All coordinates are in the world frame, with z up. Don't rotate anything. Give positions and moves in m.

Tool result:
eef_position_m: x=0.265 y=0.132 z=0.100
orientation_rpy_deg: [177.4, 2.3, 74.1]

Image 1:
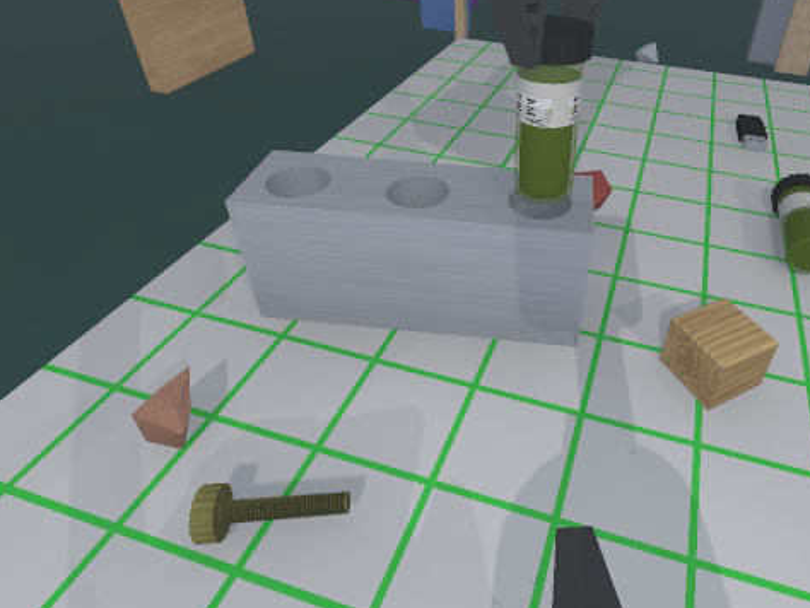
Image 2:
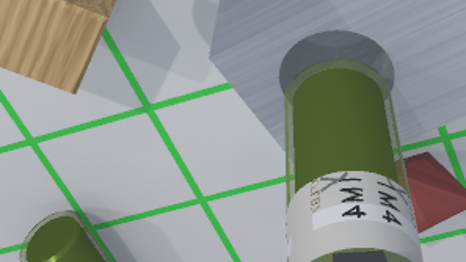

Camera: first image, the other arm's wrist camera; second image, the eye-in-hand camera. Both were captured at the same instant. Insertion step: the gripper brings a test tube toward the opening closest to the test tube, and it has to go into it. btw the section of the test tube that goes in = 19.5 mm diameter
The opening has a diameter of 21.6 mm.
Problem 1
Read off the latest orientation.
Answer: [177.4, 2.3, 74.1]
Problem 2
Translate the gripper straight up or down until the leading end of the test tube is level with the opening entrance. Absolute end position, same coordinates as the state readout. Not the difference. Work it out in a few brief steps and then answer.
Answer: Now at x=0.265 y=0.132 z=0.100
Move by x=0.000 y=0.000 z=-0.004
x: 0.265 + 0.000 = 0.265
y: 0.132 + 0.000 = 0.132
z: 0.100 - 0.004 = 0.096
So: x=0.265 y=0.132 z=0.096
